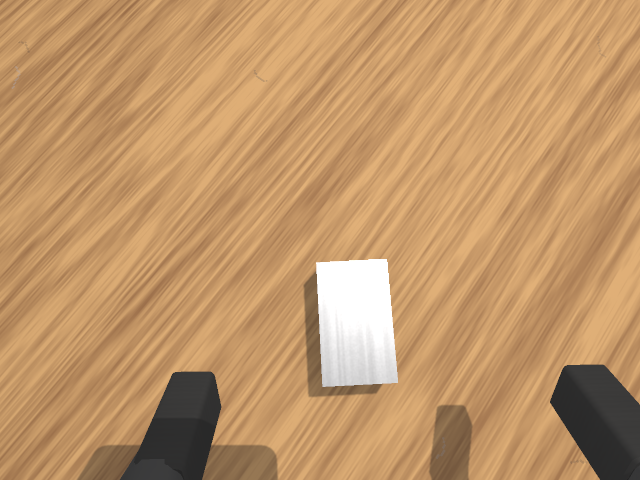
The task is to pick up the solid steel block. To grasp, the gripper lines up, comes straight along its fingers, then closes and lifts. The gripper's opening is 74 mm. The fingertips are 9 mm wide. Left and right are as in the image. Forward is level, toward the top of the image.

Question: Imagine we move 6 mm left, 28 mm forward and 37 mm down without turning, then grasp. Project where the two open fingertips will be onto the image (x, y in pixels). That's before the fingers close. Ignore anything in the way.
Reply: (234, 282) and (457, 277)

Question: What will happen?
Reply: It's held firmly, and lifts cleanly.

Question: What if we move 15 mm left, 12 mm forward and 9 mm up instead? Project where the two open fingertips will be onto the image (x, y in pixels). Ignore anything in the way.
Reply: (134, 334) and (497, 328)
